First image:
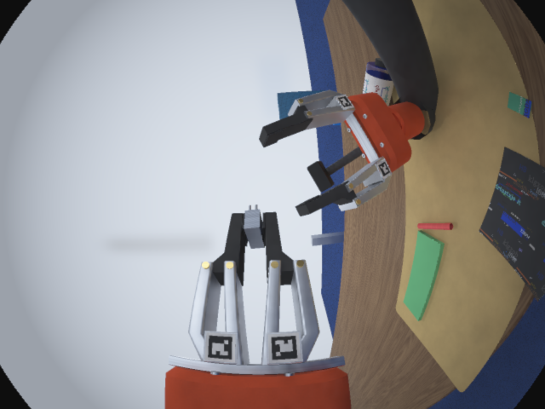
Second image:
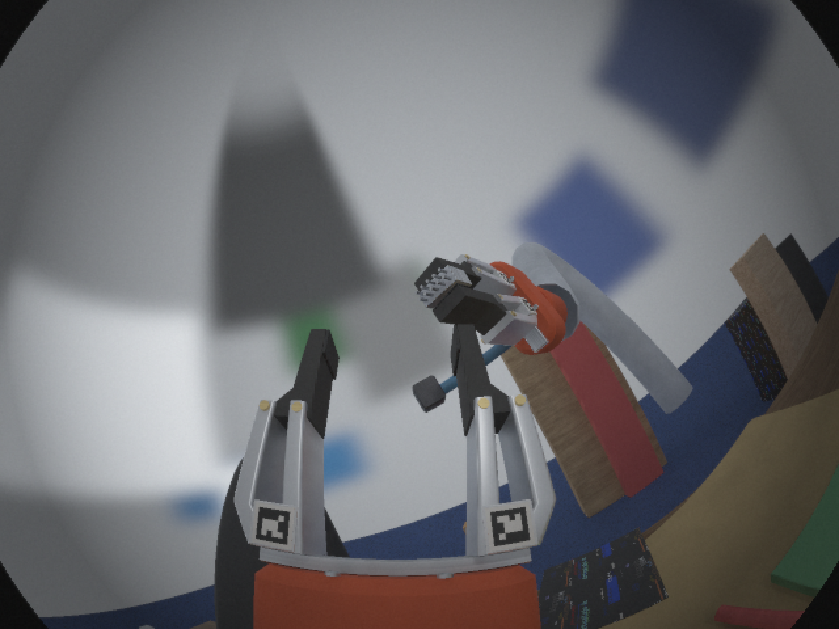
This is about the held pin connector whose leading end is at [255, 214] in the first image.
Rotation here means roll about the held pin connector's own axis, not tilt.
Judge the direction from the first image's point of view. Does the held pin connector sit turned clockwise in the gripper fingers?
no

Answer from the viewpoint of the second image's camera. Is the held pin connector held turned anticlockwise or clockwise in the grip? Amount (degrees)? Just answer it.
6 degrees clockwise
